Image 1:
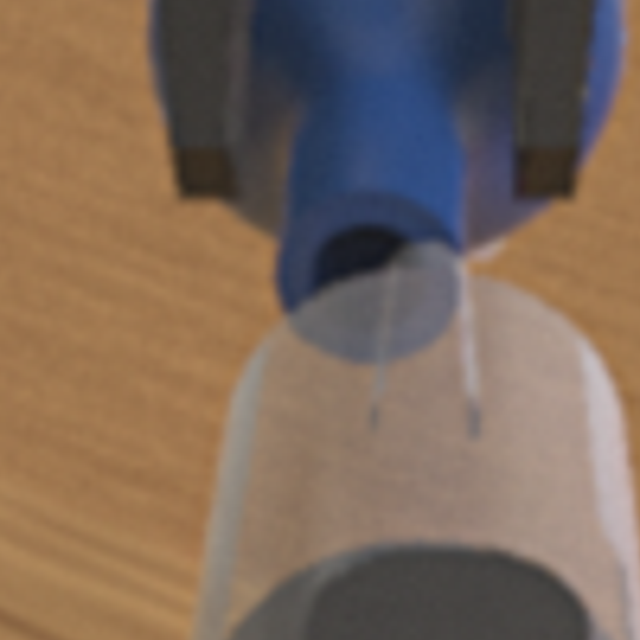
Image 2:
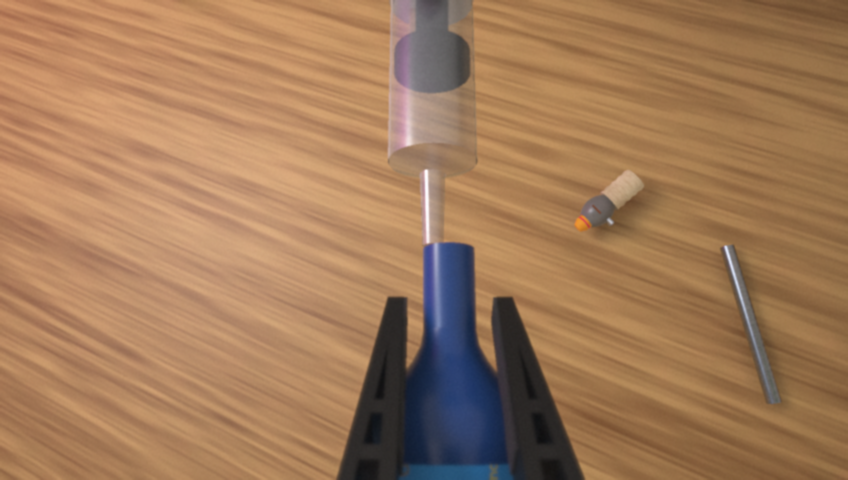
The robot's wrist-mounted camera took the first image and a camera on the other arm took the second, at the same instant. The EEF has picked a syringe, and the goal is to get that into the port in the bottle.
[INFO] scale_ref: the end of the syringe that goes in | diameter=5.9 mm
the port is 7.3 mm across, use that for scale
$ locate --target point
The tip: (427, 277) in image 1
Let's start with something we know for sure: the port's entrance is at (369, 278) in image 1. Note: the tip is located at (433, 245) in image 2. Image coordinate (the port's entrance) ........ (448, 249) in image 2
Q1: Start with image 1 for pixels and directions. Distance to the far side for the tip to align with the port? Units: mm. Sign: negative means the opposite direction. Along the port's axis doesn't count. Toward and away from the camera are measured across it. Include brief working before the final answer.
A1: Image 1: tip at (427, 277), port at (369, 278)
Image 2: tip at (433, 245), port at (448, 249)
Let g be the gap along the axis, d the offset away from image 1's camera, and s the offset to the right in image 1
s ≈ 3.5 mm
In image 1 it looks -0.2 mm out along the axis: 0.44 g + 0.9 d - 0.02 s = -0.2
In image 2 it looks 0.8 mm out along the axis: 0.96 g - 0.27 d = 0.8
Solving: g = 0.7 mm, d = -0.5 mm
=> 0.5
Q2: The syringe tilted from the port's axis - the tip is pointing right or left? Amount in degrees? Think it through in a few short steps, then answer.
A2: Tip at (427, 277)
20 mm back along its center line: (424, 447)
If it were straight, that would be at (424, 447)
The difference has a component of 0.0 px left
At about 19.02 px/mm, that's 0.0 / 19.02 = 0.0 mm
Its rear end leans asin(0.0 / 20) = 0° that way
=> 0°
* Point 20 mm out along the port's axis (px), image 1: (357, 446)
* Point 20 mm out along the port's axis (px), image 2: (447, 167)
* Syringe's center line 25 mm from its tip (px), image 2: (432, 144)
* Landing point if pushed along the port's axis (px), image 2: (433, 248)
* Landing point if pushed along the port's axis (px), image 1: (427, 272)
